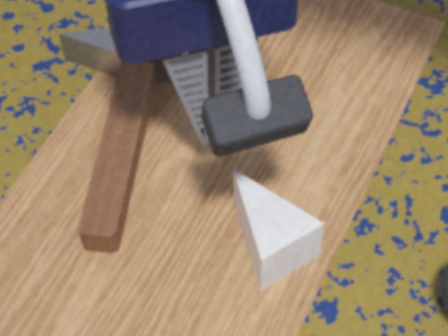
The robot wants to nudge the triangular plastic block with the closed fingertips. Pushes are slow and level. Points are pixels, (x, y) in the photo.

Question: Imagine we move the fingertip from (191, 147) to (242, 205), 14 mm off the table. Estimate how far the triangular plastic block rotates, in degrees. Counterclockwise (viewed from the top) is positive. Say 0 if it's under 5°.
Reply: 0
